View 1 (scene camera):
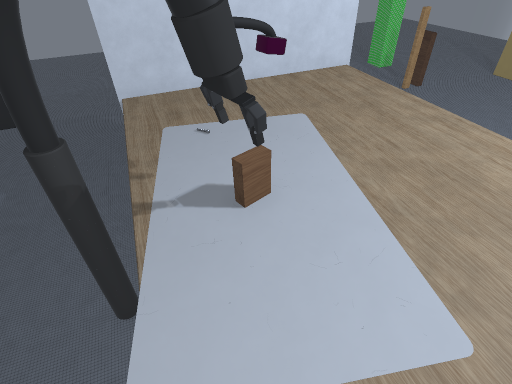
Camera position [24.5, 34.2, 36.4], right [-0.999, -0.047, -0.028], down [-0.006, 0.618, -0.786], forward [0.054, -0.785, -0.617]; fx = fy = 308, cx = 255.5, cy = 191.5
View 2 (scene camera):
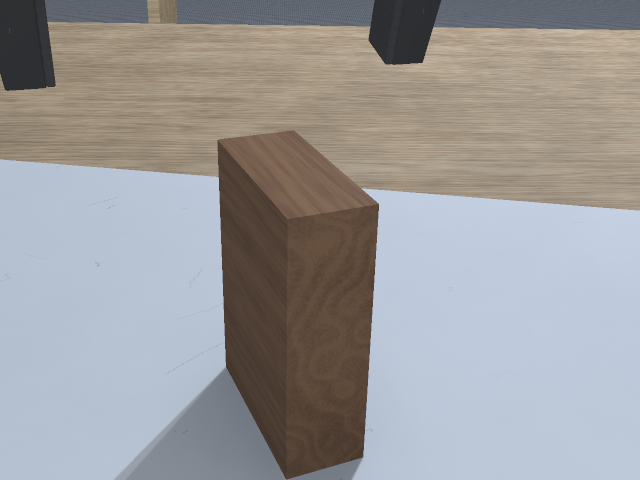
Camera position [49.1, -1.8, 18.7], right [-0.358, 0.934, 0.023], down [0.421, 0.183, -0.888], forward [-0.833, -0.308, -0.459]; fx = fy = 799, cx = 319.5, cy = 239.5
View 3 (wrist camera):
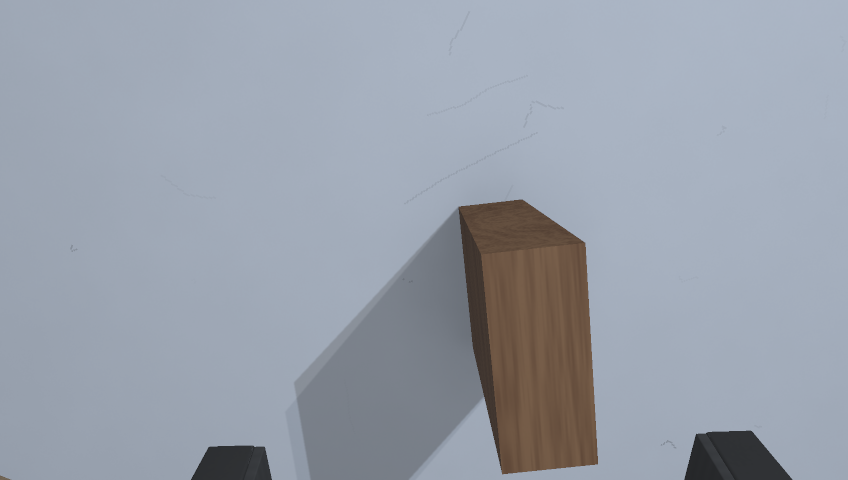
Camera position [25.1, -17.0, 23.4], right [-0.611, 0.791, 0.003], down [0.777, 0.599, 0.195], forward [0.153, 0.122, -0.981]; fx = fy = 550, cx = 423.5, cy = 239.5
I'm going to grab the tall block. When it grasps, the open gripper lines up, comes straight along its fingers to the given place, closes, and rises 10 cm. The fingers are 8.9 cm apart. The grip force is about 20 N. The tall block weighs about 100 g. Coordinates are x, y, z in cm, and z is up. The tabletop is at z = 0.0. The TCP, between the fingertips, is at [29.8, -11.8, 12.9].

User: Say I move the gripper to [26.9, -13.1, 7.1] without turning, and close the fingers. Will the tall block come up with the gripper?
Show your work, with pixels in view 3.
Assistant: Open fingertips: [343, 261] and [634, 252]
Their height above the table: 7.1 cm
Way in: clear.
The fingers overlap it by 2.5 cm from their tips.
Width at the pads: 3.1 cm
Once gripped, the pads press on it head-on.
Weight: about 100 g
Center of mass: [514, 309]
The pads can hold that.
Answer: Yes.
